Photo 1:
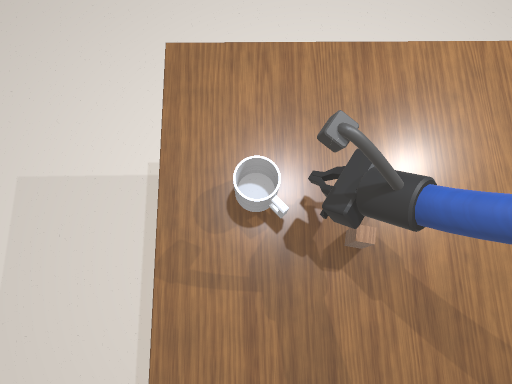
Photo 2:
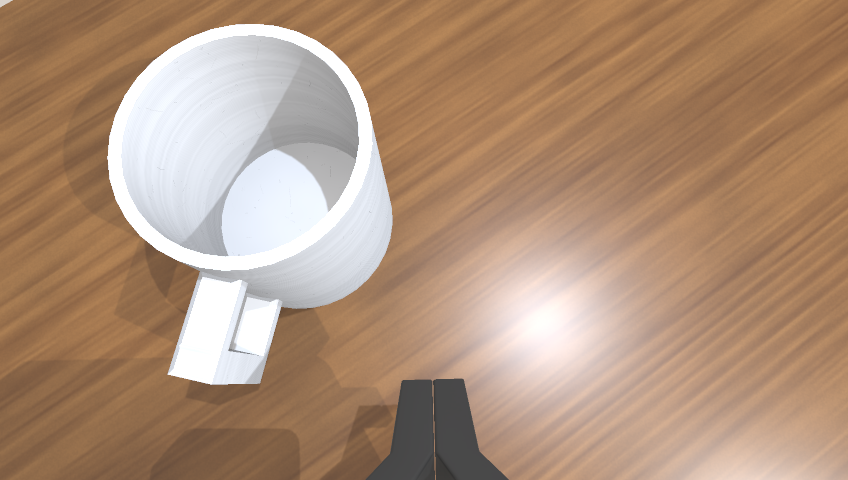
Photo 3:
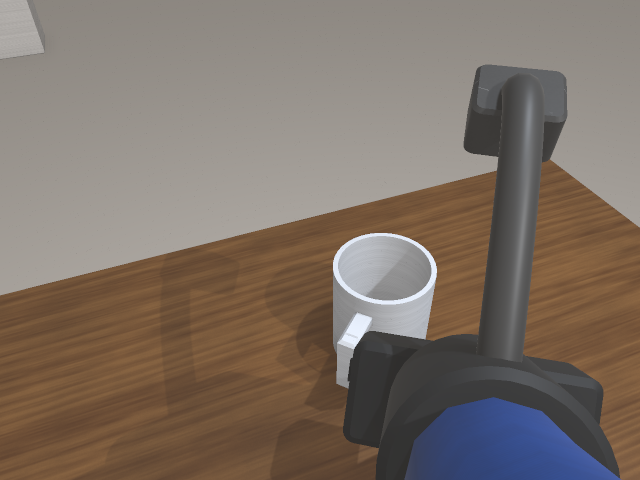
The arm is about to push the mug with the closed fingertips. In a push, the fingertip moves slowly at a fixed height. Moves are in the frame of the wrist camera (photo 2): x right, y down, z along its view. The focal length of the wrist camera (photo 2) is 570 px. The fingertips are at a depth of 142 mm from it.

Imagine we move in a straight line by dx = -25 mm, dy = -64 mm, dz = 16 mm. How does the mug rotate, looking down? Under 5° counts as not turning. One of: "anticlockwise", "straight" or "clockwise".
anticlockwise

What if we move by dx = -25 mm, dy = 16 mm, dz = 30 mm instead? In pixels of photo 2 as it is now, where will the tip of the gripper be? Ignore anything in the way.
(348, 421)
